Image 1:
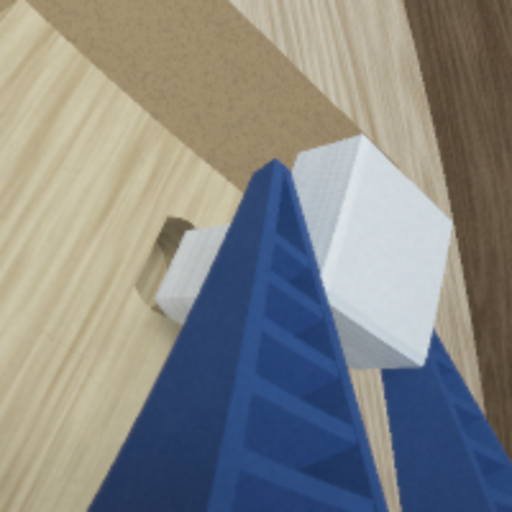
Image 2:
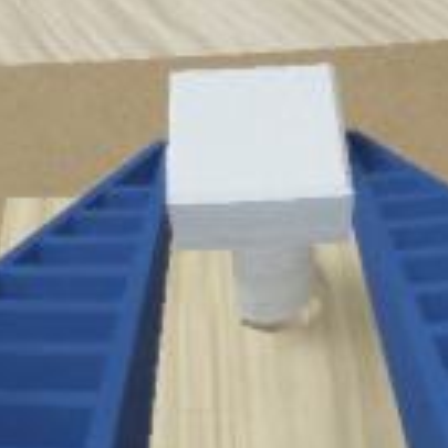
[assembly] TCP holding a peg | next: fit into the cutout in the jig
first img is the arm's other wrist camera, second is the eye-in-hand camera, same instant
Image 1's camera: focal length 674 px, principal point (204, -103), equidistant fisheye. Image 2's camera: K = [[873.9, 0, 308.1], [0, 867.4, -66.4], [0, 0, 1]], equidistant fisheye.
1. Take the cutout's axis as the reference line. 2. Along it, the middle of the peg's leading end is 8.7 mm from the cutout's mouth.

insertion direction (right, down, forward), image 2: [-0.01, 0.80, 0.60]
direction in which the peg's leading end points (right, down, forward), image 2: [-0.01, 0.80, 0.60]
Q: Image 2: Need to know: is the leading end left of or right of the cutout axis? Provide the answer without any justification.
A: left
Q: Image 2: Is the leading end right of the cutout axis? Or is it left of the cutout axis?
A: left
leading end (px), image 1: (190, 277)
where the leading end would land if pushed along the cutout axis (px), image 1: (162, 279)
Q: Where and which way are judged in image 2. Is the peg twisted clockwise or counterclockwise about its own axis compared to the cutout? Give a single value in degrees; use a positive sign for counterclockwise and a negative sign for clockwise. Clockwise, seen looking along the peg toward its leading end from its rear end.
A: -1
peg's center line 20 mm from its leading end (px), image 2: (261, 222)
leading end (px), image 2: (265, 281)
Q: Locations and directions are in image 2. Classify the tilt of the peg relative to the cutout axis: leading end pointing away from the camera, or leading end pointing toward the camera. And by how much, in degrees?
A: 0 deg
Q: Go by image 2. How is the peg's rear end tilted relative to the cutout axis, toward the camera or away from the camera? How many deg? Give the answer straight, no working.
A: 0 deg
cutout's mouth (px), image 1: (174, 266)
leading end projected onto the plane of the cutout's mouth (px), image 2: (266, 303)
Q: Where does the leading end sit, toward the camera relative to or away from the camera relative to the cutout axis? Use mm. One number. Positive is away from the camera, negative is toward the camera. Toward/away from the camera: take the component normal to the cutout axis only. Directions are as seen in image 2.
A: -4
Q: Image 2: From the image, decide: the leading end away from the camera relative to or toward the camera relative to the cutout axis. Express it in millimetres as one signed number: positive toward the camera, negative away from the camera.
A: 4
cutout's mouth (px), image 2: (272, 286)
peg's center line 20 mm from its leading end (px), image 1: (269, 271)
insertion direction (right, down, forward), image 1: [-0.65, 0.45, 0.61]
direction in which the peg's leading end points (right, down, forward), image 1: [-0.65, 0.45, 0.61]
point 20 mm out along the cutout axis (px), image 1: (245, 260)
